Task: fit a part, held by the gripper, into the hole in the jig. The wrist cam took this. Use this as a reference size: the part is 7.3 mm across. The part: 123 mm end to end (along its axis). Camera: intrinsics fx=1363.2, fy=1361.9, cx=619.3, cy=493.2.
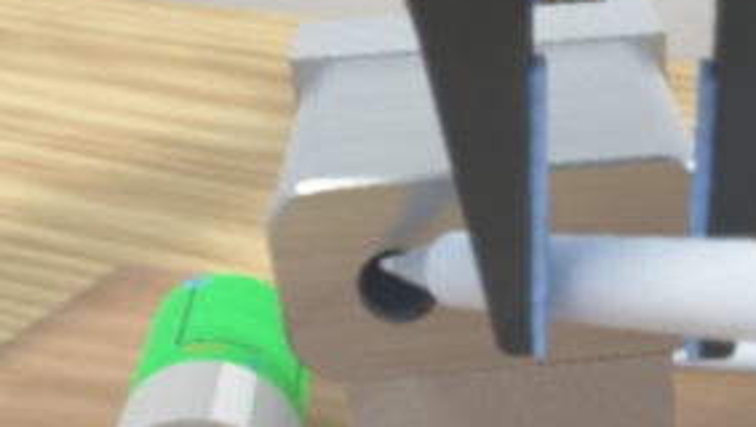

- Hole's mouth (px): x=398, y=287
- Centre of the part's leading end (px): x=383, y=264
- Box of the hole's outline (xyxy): [356, 249, 439, 324]
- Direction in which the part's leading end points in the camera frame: [-0.57, -0.17, 0.80]
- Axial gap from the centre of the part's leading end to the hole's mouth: 1.2 mm
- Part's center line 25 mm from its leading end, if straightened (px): x=373, y=371
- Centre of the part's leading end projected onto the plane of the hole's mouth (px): x=383, y=259
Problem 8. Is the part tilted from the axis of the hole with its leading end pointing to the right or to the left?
Left
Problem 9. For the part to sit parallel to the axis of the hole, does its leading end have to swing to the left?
No
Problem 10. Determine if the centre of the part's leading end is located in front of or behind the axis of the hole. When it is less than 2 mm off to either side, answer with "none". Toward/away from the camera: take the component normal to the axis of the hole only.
In front
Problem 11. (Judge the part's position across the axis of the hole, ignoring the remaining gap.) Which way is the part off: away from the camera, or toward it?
toward
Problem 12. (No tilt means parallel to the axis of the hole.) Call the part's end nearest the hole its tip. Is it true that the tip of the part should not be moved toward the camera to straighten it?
No
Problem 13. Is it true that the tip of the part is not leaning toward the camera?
Yes
